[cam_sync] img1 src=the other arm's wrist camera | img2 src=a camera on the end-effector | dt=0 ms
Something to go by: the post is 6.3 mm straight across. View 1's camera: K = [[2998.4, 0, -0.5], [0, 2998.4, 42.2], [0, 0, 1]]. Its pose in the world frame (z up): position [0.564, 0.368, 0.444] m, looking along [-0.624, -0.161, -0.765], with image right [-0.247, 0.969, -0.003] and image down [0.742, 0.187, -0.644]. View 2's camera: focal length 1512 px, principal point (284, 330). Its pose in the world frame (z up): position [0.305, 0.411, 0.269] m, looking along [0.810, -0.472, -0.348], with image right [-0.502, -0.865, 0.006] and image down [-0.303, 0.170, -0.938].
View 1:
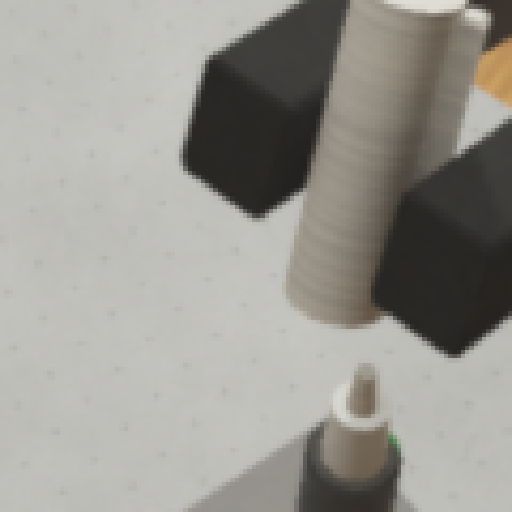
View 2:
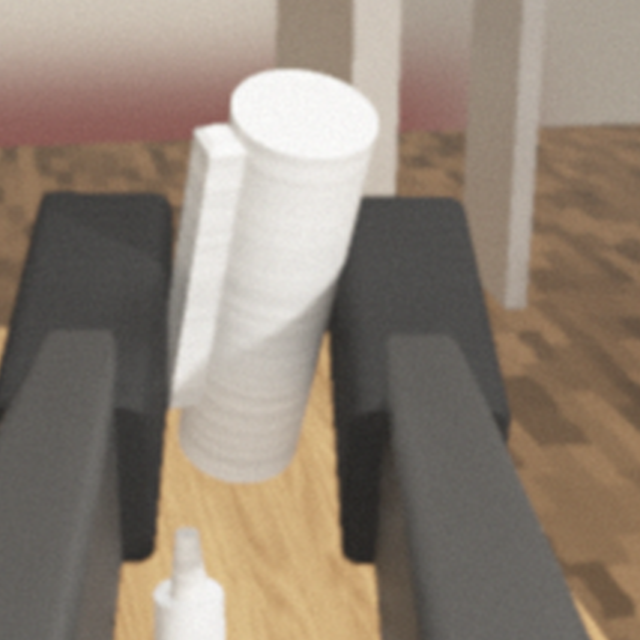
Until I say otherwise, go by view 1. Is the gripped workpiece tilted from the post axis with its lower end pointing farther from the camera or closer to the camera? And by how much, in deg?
Closer, 24°
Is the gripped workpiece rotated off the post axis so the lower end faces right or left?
Left
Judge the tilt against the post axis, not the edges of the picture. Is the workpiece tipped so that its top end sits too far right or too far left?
right
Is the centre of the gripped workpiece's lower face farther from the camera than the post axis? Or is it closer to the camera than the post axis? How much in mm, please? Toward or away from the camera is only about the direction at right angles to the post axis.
Farther, 1.6 mm
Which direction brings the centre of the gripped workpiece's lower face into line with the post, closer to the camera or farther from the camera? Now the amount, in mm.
Closer, 1.6 mm
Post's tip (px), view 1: (367, 371)
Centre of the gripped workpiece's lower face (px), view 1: (335, 300)
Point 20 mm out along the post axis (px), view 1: (387, 243)
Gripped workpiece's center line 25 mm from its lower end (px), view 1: (393, 60)
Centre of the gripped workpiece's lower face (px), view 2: (236, 439)
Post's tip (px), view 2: (187, 532)
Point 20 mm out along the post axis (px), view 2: (182, 303)
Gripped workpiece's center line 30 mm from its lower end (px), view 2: (299, 142)
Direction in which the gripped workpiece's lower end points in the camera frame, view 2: [-0.16, 0.72, 0.68]
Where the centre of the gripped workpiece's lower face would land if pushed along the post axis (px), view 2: (237, 528)
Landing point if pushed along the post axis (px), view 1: (327, 350)
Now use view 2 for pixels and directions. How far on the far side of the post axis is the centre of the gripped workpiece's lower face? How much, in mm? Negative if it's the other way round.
0.6
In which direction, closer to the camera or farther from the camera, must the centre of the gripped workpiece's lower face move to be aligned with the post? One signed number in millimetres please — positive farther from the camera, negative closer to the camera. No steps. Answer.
-0.6
